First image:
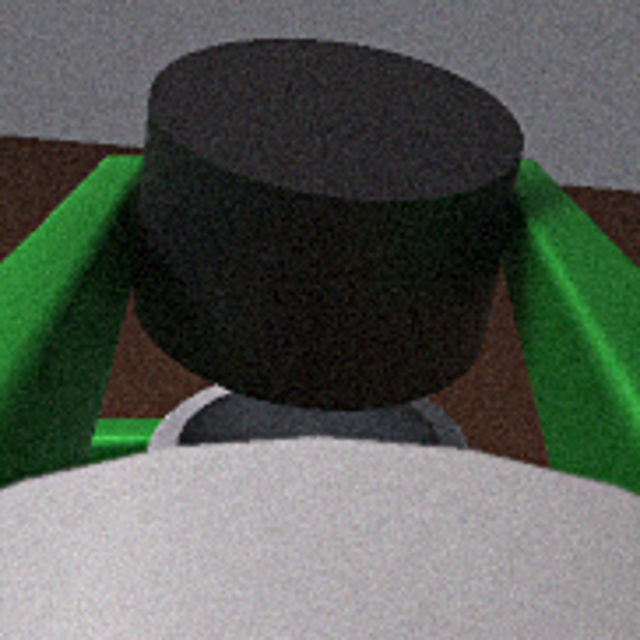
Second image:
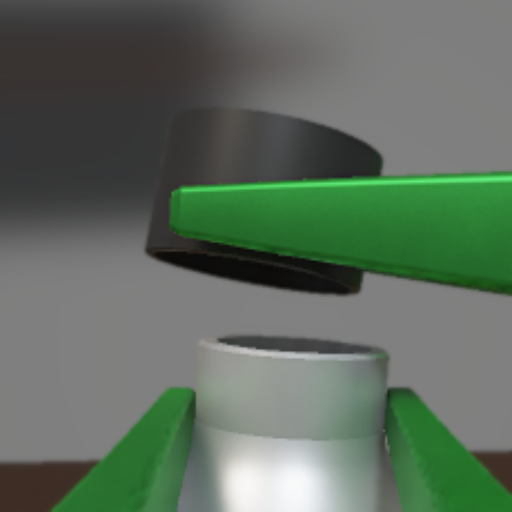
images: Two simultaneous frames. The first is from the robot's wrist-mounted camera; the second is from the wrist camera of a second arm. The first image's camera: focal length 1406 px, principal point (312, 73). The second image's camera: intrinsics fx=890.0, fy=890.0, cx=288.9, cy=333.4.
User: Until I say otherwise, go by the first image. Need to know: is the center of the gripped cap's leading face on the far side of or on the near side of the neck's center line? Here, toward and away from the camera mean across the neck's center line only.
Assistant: far side

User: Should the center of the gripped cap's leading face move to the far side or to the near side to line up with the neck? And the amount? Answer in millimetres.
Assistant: near side, 9 mm

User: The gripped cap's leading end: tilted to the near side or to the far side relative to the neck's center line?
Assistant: far side

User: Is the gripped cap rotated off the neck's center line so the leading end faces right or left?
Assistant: left

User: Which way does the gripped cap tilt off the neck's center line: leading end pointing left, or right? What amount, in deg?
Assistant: left, 7°
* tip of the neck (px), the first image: (308, 441)
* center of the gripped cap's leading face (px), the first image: (309, 303)
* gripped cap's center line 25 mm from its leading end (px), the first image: (336, 112)
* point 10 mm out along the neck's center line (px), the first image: (308, 362)
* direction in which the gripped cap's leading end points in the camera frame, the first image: [-0.12, 0.91, 0.38]
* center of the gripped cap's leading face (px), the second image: (252, 274)
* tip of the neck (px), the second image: (294, 344)
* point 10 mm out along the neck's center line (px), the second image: (297, 292)
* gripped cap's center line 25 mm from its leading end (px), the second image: (276, 146)
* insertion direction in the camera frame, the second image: [-0.06, 0.99, 0.08]
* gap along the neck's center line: 13 mm
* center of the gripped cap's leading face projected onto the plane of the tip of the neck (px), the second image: (248, 342)
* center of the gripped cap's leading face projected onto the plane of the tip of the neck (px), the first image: (308, 403)
